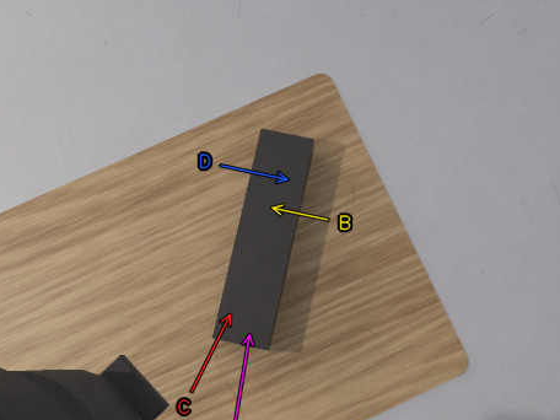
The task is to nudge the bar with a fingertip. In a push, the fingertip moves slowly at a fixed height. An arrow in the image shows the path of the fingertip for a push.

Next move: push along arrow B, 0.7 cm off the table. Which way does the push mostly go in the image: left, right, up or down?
left

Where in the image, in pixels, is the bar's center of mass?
(265, 240)

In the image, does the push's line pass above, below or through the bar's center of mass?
Above it

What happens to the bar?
It slides, and turns counterclockwise by about 25° (seen from above).
